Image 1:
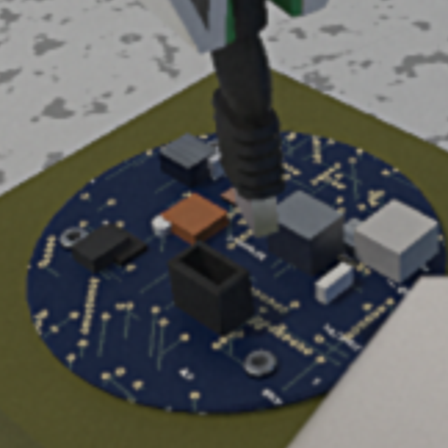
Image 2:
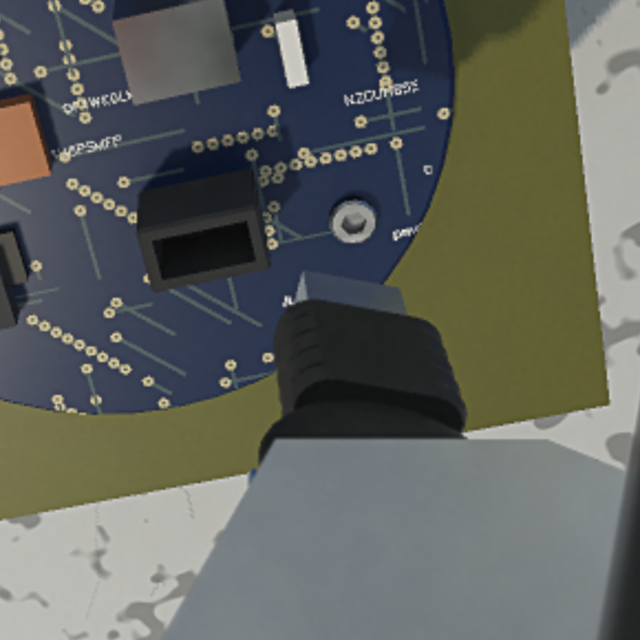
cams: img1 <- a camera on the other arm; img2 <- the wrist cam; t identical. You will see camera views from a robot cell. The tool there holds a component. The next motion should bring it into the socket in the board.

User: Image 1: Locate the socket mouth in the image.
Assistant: (208, 265)

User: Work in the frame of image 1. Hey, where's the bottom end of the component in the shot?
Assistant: (257, 218)

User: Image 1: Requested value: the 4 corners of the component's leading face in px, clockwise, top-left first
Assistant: (237, 206), (258, 200), (277, 231), (256, 238)

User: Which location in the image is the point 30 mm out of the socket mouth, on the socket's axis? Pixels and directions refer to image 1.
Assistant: (187, 116)

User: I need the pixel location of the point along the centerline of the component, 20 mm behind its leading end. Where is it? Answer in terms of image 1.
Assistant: (245, 109)

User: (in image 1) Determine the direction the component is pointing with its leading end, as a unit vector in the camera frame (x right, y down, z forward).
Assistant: [0.06, 0.82, 0.57]

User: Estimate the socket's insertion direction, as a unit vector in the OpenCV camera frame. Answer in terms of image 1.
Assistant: [0.05, 0.81, 0.58]

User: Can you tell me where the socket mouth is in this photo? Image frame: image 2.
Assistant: (204, 251)

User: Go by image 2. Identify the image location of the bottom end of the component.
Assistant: (345, 295)

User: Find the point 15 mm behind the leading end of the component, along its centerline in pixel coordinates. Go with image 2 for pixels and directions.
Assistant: (366, 384)

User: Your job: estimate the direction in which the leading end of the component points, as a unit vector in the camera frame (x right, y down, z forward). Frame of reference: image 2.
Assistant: [0.02, -0.41, 0.91]

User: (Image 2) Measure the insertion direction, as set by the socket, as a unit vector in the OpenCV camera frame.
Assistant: [0.01, -0.41, 0.91]

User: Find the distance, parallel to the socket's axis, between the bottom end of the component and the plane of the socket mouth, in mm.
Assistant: 16.3 mm

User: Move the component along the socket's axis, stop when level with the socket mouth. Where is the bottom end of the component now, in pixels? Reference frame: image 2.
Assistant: (326, 219)

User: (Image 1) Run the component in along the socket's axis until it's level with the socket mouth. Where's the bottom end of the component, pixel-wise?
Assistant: (265, 297)

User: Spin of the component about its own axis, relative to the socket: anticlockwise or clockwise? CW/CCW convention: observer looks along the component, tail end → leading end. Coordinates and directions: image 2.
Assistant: clockwise

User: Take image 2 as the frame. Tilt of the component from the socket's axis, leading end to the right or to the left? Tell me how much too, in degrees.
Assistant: 1 degree right

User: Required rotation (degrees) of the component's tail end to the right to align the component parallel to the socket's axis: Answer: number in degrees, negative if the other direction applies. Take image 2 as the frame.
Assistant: 1

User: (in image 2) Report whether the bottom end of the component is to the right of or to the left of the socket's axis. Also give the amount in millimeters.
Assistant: 12.7 mm right

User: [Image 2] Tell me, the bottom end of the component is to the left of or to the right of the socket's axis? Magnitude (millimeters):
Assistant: 12.7 mm right

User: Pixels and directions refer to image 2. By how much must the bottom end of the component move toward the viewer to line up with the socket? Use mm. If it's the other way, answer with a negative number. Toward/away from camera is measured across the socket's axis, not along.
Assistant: -1.4

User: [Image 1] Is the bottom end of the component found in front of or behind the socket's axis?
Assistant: in front

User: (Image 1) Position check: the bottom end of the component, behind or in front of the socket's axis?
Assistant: in front
